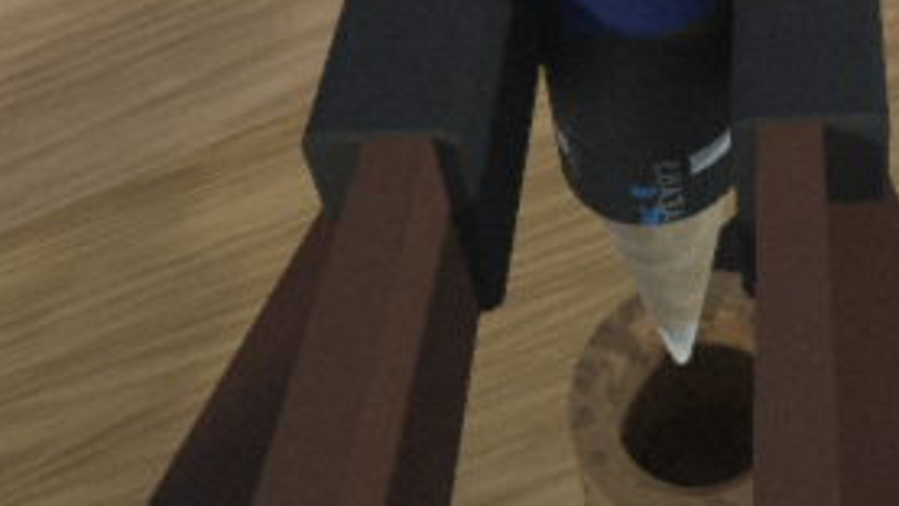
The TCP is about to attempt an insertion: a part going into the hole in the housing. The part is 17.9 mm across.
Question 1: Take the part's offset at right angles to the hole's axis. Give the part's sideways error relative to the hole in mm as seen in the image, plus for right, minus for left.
-1.5 mm
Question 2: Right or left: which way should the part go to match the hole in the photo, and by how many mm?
Right, 1.5 mm
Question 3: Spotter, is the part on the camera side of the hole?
No
